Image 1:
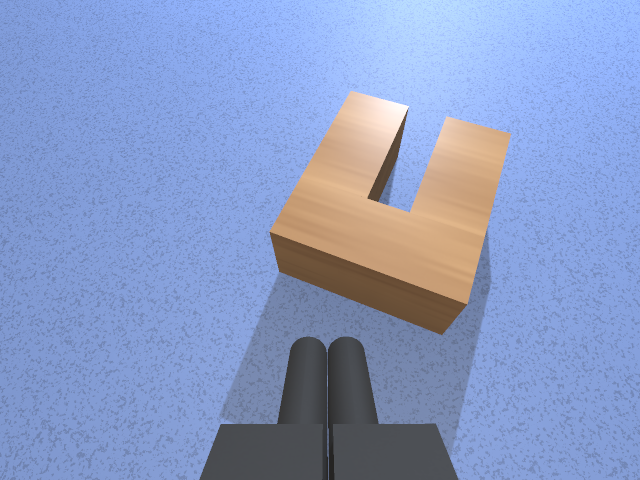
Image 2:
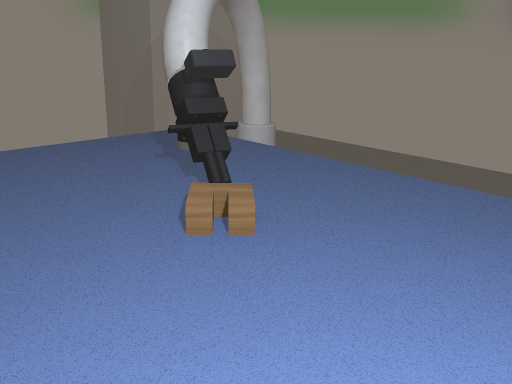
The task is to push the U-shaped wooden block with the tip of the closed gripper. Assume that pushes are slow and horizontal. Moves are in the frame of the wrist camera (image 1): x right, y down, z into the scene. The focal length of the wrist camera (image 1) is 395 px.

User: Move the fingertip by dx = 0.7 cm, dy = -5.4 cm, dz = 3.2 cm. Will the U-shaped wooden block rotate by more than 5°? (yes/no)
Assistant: yes

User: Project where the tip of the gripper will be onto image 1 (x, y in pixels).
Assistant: (343, 214)

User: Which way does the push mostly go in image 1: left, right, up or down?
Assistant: up

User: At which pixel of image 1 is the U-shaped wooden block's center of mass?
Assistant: (391, 208)

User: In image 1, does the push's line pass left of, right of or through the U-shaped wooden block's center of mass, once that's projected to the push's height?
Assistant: Left of it

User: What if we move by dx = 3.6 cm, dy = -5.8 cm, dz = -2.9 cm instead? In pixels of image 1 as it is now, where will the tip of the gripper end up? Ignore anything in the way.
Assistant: (466, 183)
